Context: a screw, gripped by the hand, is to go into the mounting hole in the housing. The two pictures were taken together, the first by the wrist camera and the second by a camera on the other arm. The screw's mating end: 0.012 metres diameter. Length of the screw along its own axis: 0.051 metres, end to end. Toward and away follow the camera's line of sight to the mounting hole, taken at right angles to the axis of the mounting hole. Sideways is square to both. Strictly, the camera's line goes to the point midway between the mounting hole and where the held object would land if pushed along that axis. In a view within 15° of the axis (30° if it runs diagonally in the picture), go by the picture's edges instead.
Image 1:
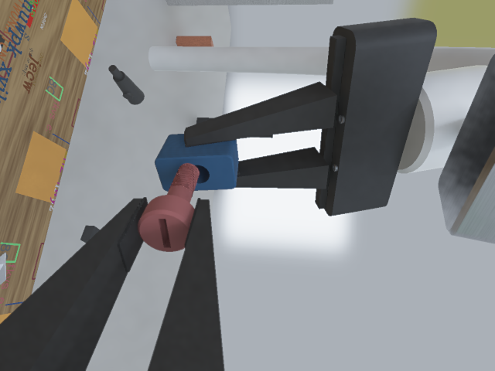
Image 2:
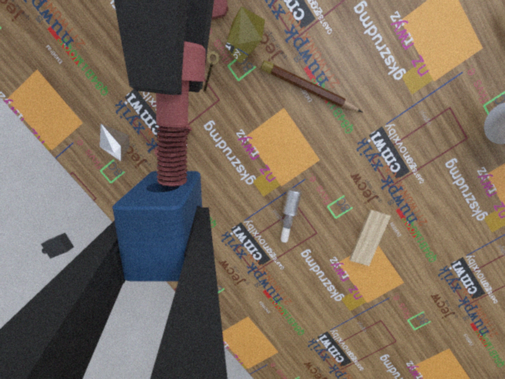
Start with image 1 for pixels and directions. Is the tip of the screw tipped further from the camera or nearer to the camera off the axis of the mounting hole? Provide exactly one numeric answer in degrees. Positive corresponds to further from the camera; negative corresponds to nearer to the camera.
5
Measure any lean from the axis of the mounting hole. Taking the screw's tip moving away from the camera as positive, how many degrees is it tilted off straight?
5°
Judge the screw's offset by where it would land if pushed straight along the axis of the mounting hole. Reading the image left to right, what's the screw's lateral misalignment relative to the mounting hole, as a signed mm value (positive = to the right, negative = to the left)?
-5.4 mm
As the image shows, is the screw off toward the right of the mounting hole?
No
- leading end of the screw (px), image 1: (188, 172)
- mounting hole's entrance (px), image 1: (198, 174)
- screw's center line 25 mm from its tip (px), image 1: (179, 197)
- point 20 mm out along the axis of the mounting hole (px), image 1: (191, 197)
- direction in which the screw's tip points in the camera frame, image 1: [0.02, -0.53, 0.85]
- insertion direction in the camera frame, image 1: [0.03, -0.61, 0.79]
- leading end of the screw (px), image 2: (172, 181)
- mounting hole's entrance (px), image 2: (163, 186)
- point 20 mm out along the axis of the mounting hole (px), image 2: (158, 136)
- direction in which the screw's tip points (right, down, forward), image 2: [-0.10, 0.93, 0.36]
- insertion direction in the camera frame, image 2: [-0.01, 0.94, 0.34]
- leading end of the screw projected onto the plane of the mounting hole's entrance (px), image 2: (172, 182)
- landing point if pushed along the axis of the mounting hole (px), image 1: (189, 171)
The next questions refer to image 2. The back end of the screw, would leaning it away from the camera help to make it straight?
Yes
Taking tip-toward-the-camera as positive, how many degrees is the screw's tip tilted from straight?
-3 degrees
